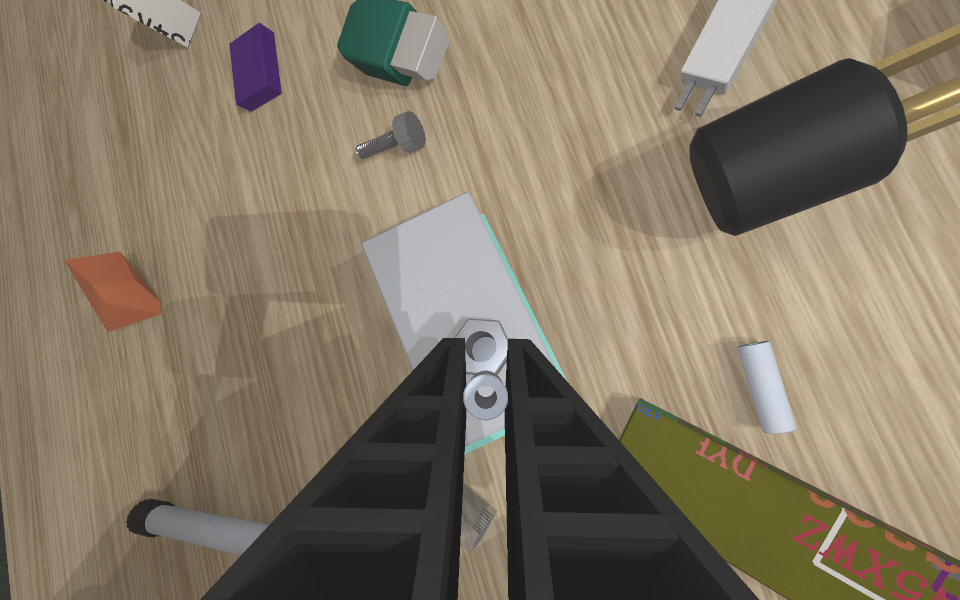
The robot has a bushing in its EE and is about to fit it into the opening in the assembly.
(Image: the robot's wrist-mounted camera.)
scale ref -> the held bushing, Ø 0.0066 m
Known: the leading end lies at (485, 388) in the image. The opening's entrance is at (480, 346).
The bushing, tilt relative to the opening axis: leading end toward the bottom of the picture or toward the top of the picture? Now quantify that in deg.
up, 4°
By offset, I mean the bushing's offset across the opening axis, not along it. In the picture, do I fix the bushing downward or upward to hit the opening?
Fix it upward in the picture.
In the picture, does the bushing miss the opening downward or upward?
It misses downward in the picture.
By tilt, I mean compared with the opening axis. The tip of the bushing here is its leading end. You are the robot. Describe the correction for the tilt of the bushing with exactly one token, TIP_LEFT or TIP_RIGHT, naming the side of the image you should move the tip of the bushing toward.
TIP_RIGHT
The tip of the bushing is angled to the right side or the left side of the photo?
It is angled to the left side.
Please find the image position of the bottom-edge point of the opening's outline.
(480, 362)
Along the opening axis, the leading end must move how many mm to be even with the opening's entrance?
Unclear from nearly end-on: about 12 to 23 mm. A look from the side would help.
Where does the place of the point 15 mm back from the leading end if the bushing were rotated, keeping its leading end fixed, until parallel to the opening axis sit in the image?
(475, 387)
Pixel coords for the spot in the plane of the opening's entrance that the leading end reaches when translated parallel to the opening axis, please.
(492, 388)
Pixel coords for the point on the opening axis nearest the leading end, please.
(473, 339)
